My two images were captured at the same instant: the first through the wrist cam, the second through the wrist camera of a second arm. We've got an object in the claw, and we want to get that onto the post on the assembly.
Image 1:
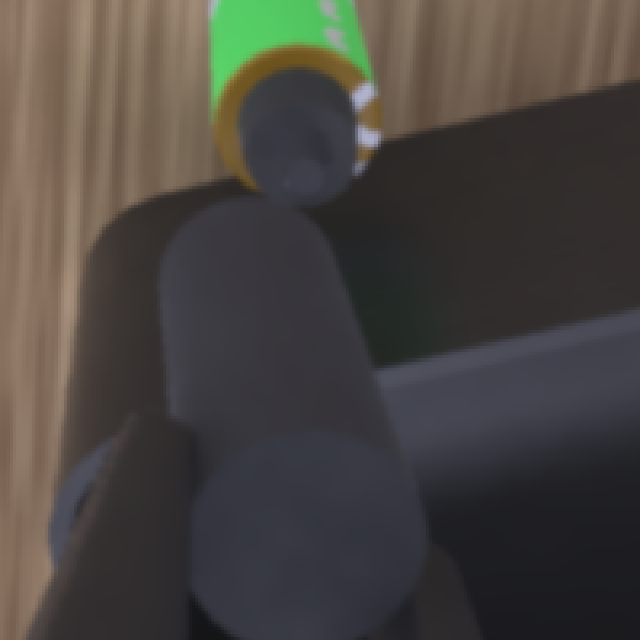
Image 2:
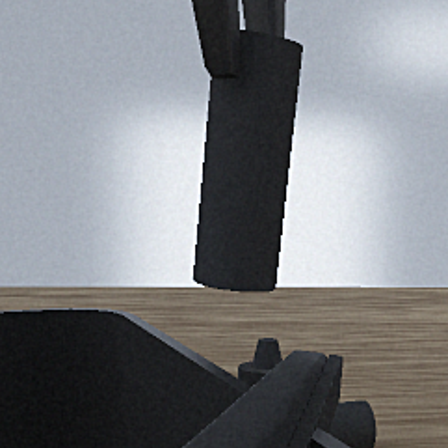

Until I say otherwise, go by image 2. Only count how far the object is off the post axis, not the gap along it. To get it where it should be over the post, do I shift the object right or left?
right
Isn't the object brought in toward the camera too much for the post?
No
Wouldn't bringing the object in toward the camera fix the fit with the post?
Yes
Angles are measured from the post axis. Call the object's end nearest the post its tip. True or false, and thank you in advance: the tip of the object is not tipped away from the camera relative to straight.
False
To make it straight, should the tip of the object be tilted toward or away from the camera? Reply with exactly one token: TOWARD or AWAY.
TOWARD
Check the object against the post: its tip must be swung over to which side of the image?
Right
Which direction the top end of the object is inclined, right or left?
It is inclined to the right.
